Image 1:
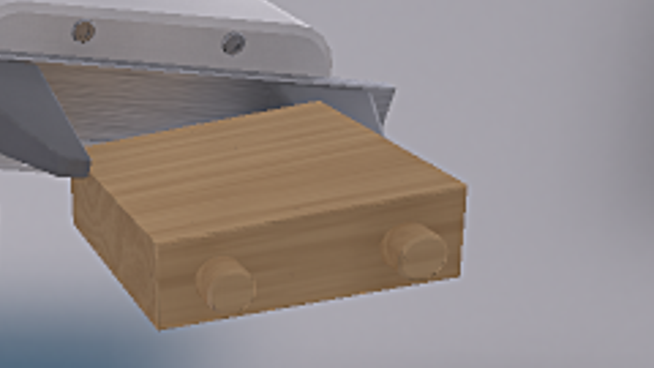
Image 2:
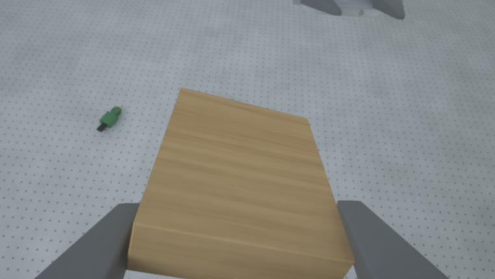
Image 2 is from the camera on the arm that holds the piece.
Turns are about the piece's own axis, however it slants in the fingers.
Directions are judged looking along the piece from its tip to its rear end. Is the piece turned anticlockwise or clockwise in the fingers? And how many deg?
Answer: 15.9° anticlockwise
